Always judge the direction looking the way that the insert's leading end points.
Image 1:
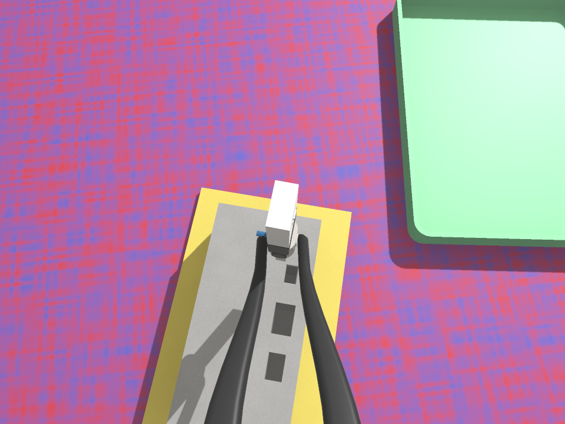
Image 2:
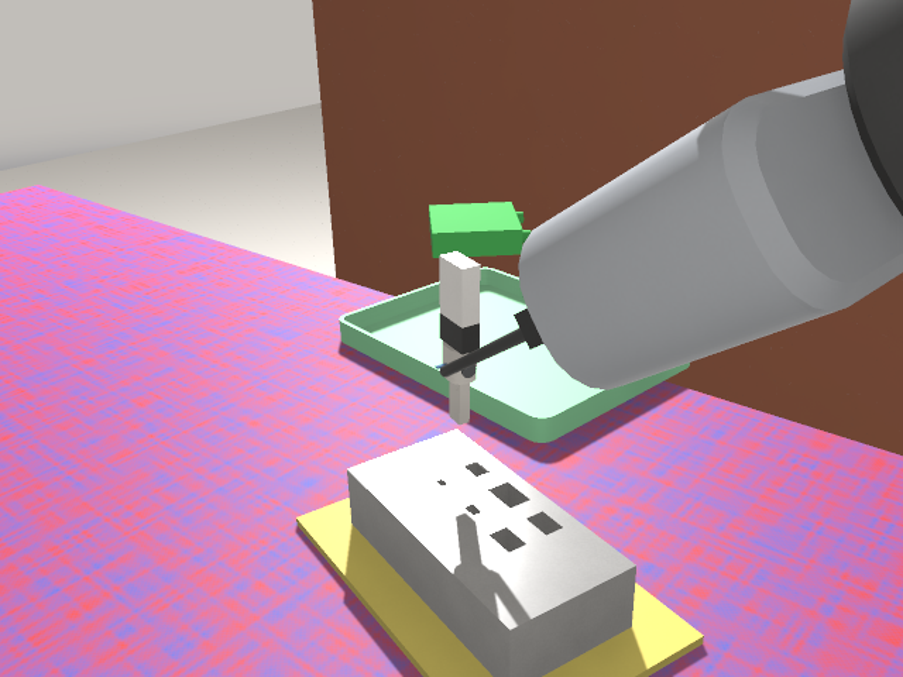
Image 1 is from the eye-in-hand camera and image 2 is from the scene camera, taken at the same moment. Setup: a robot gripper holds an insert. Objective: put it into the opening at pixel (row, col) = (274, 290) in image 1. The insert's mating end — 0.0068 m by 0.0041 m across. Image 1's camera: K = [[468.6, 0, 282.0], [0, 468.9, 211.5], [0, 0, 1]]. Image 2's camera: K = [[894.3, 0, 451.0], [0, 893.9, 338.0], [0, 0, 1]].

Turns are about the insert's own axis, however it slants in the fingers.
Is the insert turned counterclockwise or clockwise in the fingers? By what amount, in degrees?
Clockwise, 11 degrees
